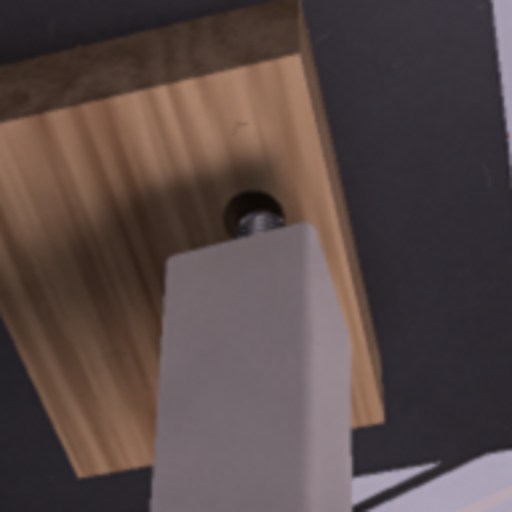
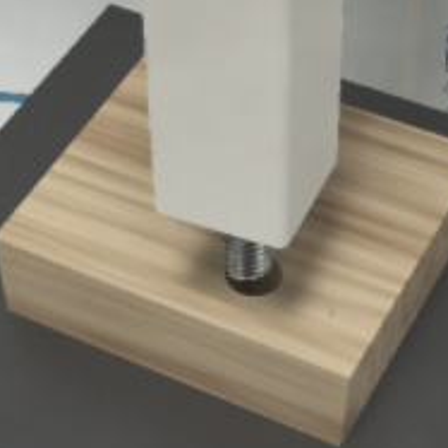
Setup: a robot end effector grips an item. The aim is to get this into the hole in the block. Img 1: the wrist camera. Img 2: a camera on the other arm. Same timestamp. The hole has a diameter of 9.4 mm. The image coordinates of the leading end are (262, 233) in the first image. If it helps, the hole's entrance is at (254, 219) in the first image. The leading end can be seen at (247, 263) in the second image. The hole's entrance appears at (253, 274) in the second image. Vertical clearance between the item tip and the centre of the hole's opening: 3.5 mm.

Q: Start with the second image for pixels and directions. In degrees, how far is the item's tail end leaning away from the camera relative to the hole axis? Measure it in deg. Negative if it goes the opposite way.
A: +1
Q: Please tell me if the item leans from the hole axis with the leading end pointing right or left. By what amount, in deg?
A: Right, 1°
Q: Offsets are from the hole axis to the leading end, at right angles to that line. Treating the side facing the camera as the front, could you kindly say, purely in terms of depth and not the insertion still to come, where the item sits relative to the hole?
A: In front of it
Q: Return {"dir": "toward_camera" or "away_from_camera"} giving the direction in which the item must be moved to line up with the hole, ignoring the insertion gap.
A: {"dir": "away_from_camera"}
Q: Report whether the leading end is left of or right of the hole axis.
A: Left
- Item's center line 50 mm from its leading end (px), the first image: (256, 466)
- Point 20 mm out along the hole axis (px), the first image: (251, 297)
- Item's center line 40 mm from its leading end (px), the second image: (245, 48)
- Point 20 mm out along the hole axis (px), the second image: (256, 181)
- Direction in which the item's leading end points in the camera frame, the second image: [0.06, 0.56, 0.83]
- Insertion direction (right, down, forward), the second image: [0.03, 0.54, 0.84]
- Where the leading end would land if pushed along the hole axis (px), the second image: (247, 278)
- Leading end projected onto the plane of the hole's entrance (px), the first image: (262, 221)
